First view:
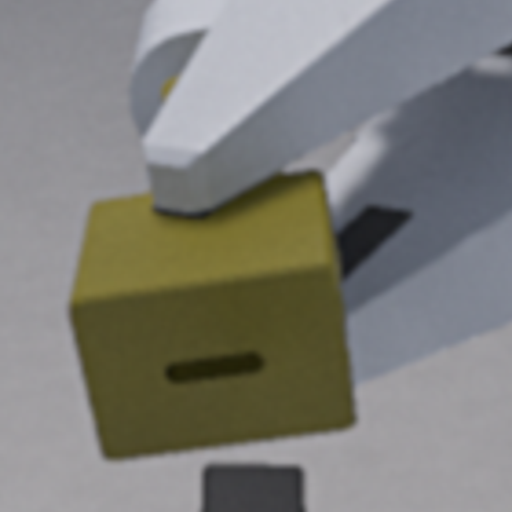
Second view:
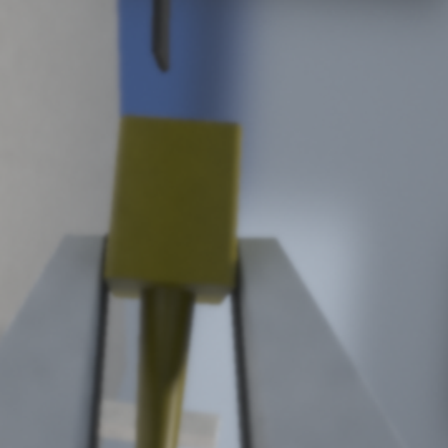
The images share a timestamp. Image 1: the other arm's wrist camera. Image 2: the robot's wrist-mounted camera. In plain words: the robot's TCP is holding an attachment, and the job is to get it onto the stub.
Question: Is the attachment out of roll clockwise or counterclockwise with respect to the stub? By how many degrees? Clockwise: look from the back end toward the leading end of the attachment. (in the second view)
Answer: Clockwise, 10 degrees
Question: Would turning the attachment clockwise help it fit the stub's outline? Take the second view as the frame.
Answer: No.
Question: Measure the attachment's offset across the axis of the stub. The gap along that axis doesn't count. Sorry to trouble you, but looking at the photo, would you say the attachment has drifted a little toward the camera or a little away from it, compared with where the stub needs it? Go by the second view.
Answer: away
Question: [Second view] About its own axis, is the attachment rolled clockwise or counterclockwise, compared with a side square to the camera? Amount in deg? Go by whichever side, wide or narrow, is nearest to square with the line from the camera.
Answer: 0 degrees
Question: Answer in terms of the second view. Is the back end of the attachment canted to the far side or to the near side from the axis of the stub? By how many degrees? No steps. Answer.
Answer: 0 degrees
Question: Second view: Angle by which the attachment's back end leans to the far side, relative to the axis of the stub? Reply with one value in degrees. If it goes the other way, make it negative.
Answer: 0
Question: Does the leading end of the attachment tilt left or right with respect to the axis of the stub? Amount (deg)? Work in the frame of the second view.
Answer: Right, 3 degrees
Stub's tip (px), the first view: (253, 469)
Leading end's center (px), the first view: (214, 368)
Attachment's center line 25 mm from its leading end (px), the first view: (220, 222)
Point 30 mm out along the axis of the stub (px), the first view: (252, 250)
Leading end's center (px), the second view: (178, 144)
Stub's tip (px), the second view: (160, 62)
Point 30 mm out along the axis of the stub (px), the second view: (156, 321)
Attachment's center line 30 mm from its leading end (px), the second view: (159, 406)
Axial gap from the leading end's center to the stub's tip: 9.3 mm
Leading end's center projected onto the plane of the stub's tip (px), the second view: (179, 70)
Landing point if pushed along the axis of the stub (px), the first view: (212, 444)
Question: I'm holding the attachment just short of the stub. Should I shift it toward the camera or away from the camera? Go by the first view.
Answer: I should shift it away from the camera.
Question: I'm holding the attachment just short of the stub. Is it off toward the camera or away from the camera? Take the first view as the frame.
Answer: It's off toward the camera.
